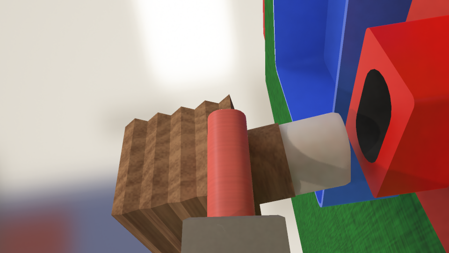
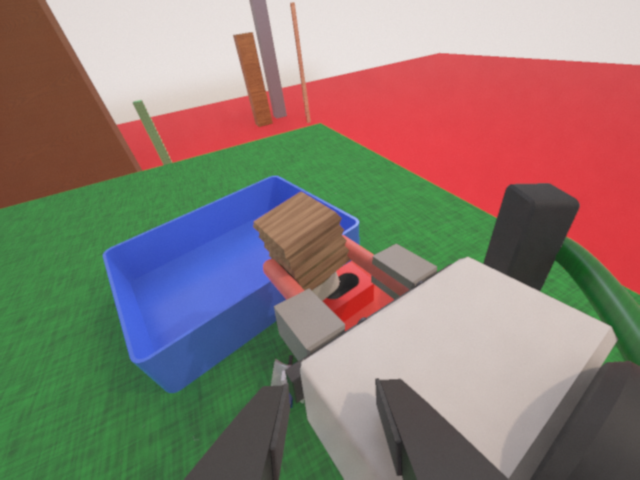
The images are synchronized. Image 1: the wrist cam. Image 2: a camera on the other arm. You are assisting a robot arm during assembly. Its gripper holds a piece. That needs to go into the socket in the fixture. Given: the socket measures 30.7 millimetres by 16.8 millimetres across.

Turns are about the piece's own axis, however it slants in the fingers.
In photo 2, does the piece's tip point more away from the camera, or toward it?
away
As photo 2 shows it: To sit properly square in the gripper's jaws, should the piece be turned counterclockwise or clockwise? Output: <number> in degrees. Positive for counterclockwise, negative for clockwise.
-2
